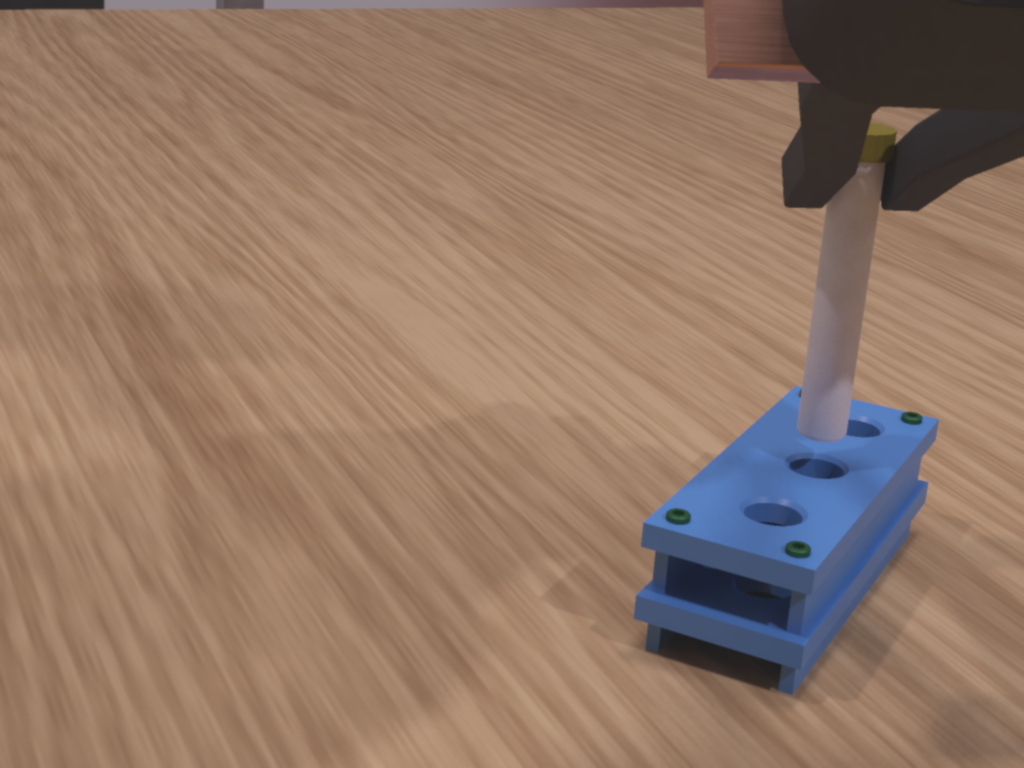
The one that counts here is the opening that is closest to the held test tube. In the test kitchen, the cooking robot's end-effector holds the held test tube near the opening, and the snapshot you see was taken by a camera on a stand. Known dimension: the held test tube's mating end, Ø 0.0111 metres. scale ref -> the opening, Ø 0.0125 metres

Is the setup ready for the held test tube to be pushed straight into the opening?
Yes. It's lined up and straight, so slide it straight in.
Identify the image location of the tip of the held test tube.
x=821, y=433
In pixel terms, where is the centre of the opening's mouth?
x=816, y=465
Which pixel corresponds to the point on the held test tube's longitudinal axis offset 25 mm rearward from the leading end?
x=835, y=328
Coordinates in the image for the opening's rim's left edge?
x=789, y=461
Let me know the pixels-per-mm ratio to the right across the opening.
4.5
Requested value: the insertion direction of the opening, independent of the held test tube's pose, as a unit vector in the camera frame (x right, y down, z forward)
[-0.06, 0.93, 0.36]
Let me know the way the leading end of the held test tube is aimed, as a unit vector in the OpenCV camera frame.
[-0.06, 0.93, 0.36]
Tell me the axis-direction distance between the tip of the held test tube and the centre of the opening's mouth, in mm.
8
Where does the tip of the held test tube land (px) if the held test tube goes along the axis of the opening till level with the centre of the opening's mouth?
x=816, y=464
